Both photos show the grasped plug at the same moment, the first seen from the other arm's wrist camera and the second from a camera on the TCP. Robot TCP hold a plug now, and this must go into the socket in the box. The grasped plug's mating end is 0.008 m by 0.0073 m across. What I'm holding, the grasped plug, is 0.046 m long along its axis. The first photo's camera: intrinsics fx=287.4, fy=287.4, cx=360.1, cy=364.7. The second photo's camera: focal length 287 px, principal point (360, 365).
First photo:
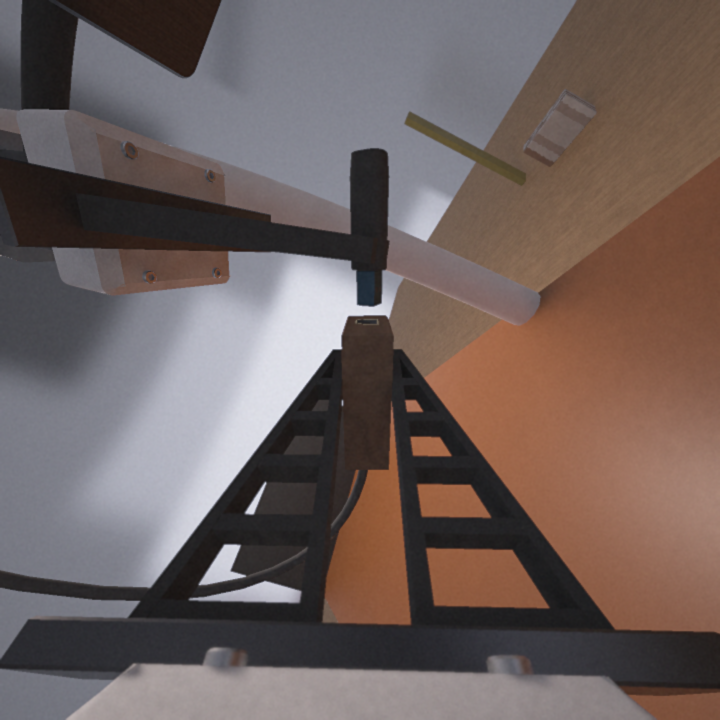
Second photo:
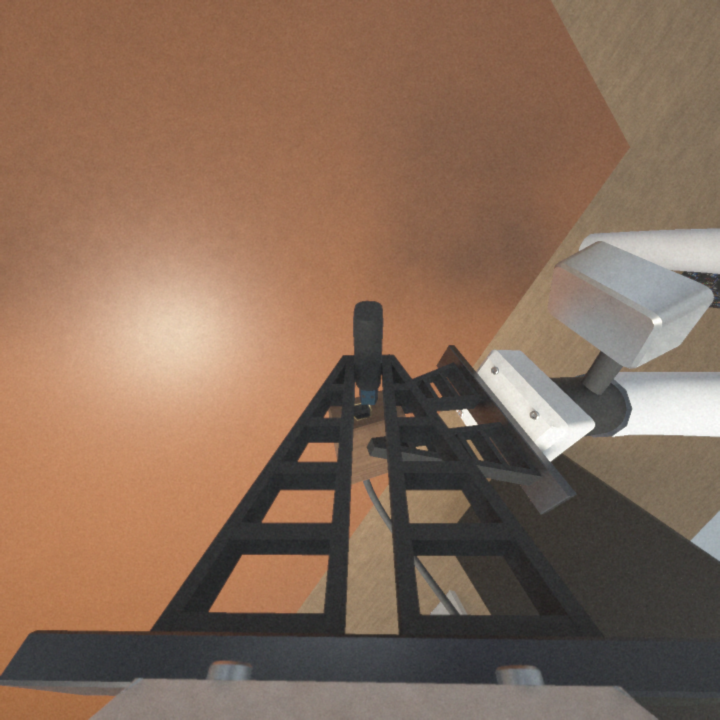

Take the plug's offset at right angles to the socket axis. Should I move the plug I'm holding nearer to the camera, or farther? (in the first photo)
I should move it farther.
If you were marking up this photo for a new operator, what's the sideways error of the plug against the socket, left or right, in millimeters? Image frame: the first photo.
Right, 0.7 mm
